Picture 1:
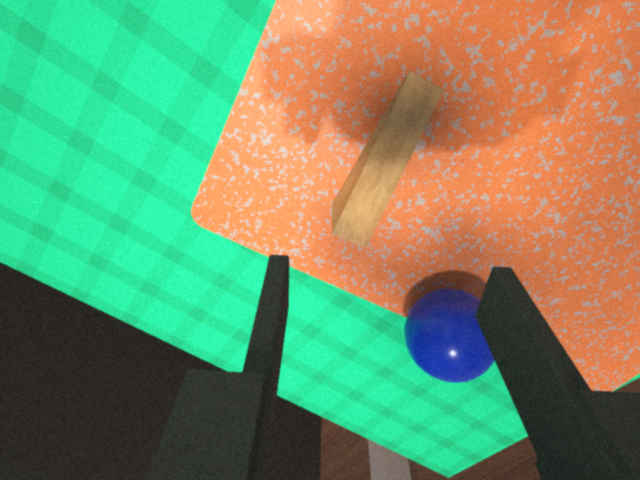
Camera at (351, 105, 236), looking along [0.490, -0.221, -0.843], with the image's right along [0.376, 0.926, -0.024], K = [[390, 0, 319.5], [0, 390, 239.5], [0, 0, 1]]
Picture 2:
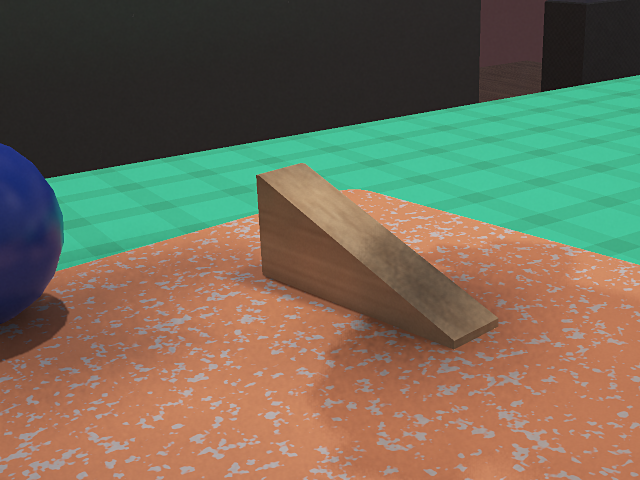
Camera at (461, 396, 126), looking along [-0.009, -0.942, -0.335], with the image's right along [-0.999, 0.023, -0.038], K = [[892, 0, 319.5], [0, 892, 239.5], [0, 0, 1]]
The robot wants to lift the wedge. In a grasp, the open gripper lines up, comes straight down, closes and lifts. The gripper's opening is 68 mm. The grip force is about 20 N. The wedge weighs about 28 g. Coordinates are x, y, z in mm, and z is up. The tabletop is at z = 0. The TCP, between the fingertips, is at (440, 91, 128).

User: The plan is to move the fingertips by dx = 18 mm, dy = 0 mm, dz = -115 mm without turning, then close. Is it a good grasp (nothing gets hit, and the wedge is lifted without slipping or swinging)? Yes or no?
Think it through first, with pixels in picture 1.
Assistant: Open fingertips: (317, 186) and (426, 192)
Their height above the table: 13 mm
Way in: clear.
The fingers overlap it by 24 mm from their tips.
Width at the pads: 32 mm
Once gripped, the pads press on it head-on.
Weight: about 28 g
Center of mass: (373, 177), 10 mm horizontally from the middle of where it's gripped
The pads can hold that.
Answer: Yes
